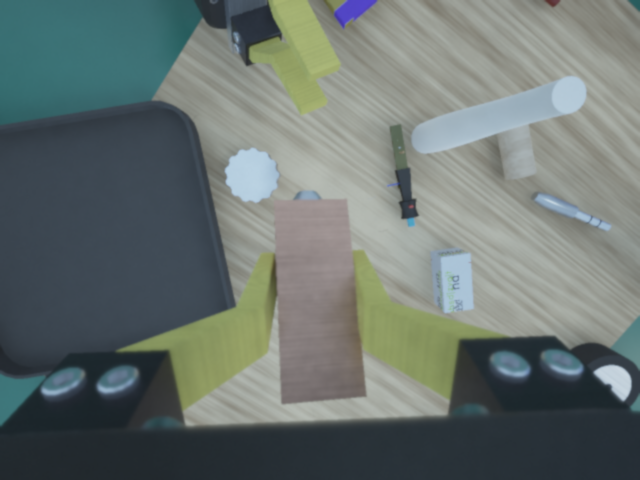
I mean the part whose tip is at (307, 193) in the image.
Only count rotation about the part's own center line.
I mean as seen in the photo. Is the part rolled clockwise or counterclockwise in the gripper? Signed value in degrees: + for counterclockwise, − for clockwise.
-5.7

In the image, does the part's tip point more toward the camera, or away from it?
away
